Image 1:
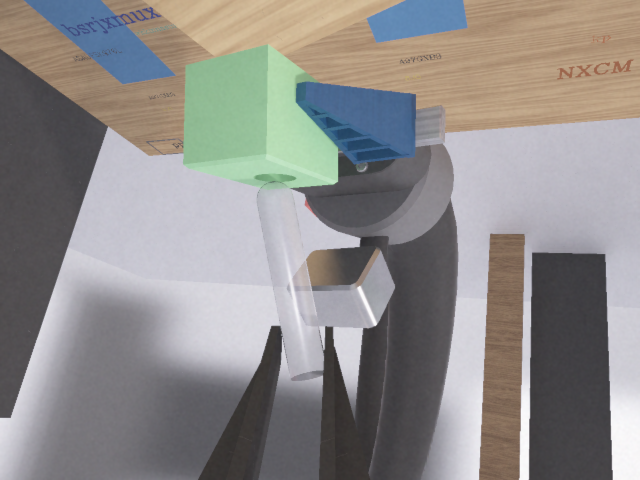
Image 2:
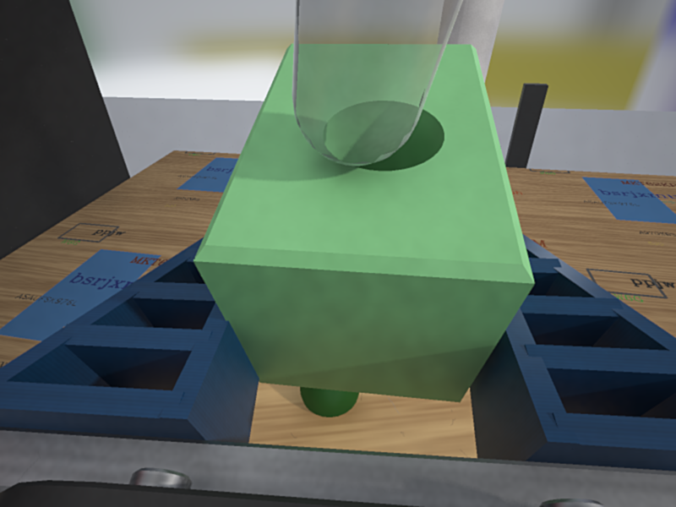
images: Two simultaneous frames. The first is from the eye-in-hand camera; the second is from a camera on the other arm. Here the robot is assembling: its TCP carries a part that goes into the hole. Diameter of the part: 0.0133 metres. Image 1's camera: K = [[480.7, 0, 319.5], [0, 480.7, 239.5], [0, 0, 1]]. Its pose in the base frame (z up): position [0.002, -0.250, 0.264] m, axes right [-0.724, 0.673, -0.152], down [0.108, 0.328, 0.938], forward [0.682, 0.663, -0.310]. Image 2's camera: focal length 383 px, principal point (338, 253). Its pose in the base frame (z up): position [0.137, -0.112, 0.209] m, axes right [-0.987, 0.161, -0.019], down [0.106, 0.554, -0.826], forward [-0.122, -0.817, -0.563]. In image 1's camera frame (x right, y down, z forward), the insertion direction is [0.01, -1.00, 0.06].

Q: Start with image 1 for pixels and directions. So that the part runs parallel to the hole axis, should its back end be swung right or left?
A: Left
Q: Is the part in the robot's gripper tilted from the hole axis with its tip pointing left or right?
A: Left
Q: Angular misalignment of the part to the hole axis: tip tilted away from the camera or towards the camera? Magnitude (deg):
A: Away, 2 deg
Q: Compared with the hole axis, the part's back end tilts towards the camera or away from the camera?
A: Towards
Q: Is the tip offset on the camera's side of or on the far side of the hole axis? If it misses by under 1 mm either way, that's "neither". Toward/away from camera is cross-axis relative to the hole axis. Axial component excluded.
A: Far side
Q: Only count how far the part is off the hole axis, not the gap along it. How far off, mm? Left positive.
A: 1.1 mm
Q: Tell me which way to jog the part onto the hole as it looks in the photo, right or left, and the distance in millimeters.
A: Right, 1.1 millimeters
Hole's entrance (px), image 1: (274, 178)
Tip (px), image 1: (271, 182)
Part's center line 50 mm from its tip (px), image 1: (298, 320)
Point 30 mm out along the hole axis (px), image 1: (273, 264)
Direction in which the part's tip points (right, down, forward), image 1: [-0.20, -0.98, 0.07]
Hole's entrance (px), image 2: (382, 132)
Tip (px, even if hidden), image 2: (347, 148)
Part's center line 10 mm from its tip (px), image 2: (363, 67)
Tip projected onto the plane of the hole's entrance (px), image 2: (347, 151)
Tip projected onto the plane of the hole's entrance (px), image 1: (271, 180)
